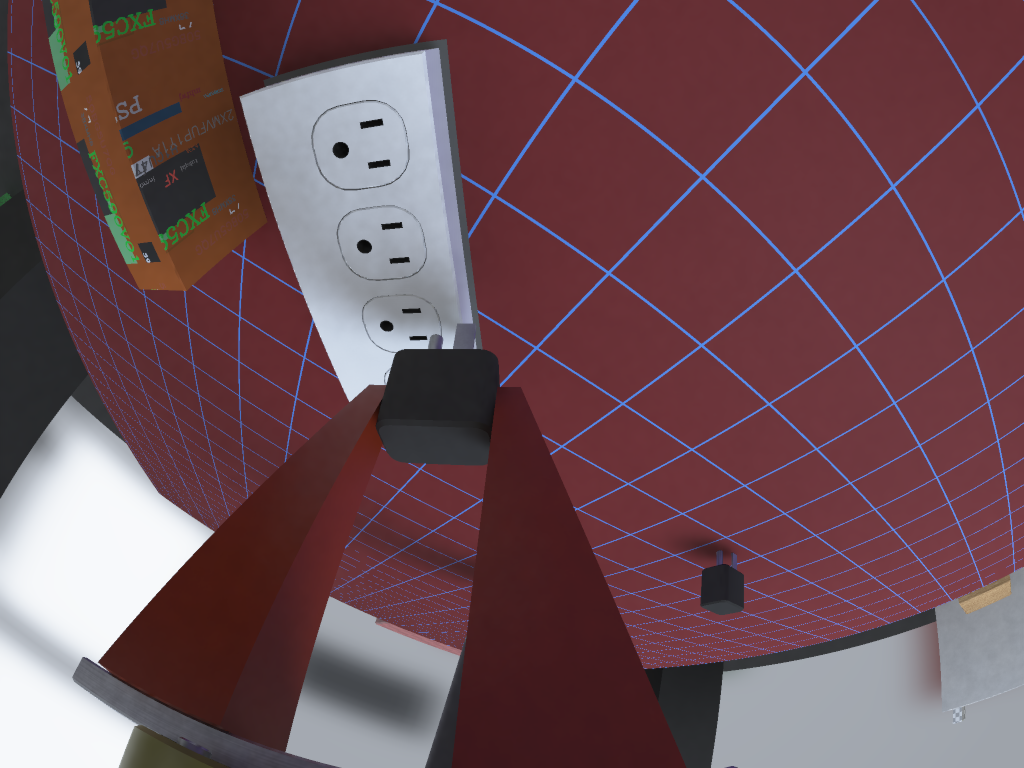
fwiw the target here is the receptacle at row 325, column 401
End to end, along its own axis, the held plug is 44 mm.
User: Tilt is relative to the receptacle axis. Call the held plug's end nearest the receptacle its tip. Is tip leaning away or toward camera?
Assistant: toward

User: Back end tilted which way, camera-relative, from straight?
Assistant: Away from the camera.

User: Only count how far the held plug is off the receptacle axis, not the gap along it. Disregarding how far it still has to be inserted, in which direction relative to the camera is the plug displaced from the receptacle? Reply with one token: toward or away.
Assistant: toward

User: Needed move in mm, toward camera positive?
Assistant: -7.9 mm

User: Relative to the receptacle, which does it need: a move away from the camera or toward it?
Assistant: away

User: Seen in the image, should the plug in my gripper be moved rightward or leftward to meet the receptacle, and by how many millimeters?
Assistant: Leftward, 19.2 mm

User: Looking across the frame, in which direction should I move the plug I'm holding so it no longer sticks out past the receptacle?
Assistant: To the left.

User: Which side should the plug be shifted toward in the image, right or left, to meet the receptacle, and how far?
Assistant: Left, 19.2 mm

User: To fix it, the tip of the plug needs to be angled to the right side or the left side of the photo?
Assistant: It needs to be angled to the right side.

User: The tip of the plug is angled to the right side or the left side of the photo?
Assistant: It is angled to the left side.
